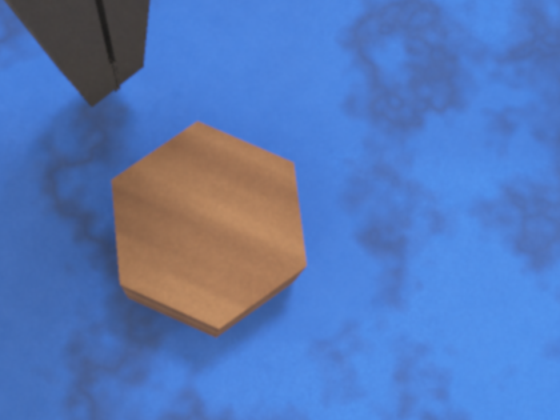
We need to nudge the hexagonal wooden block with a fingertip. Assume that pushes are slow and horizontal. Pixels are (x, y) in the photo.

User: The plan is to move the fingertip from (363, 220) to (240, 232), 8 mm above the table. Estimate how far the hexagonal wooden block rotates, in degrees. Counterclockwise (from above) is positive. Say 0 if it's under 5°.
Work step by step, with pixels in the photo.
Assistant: In the photo, it goes mostly left.
The center of mass is at (207, 233).
The push's line passes through the center of mass.
Pushing left, through the center of mass, slides it with almost no turn.
Answer: 0
